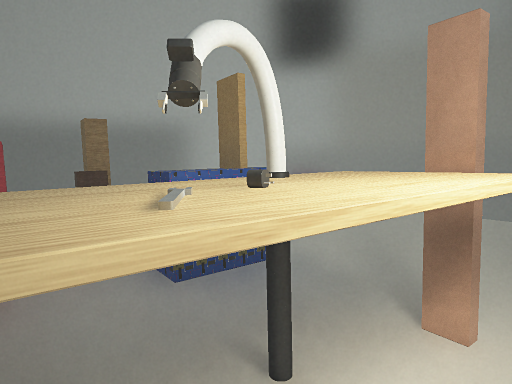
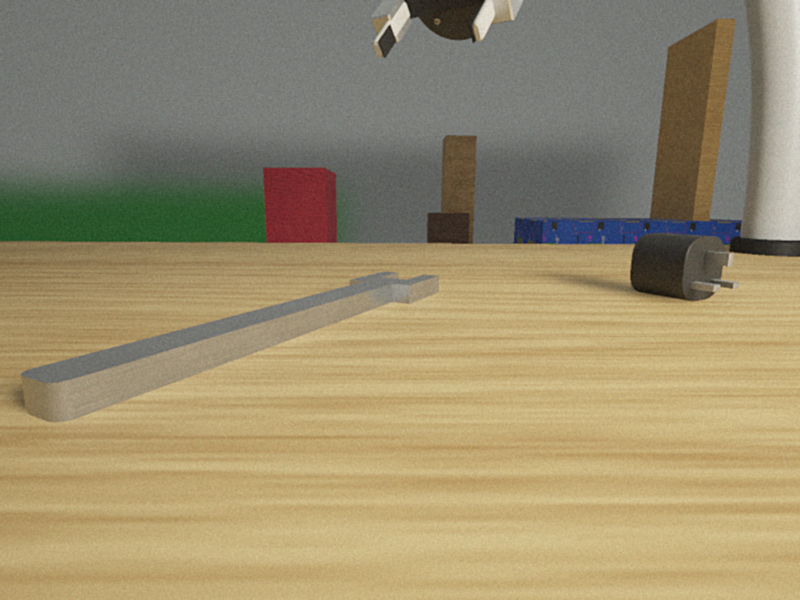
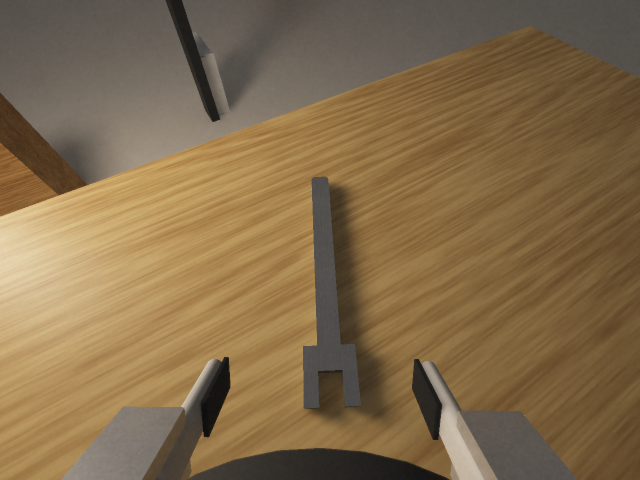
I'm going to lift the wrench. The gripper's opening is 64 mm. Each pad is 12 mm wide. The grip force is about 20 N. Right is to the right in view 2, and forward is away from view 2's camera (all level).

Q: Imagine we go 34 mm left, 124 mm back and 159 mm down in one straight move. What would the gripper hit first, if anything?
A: The wrench
